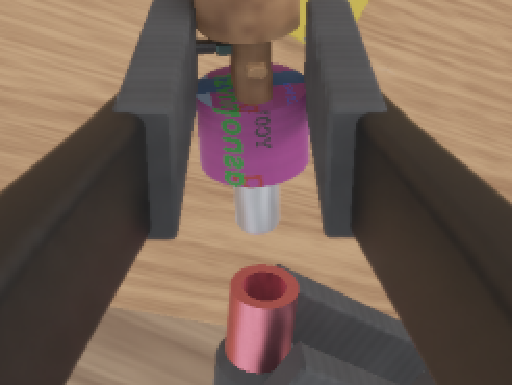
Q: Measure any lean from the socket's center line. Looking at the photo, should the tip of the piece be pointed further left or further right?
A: It should be pointed further left.
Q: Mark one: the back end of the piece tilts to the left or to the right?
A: left
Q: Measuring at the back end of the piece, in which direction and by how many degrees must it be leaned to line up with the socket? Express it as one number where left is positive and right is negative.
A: -7°
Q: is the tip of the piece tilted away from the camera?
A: yes
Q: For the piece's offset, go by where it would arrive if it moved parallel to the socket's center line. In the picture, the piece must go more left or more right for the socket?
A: More right
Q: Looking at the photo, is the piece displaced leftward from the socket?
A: Yes
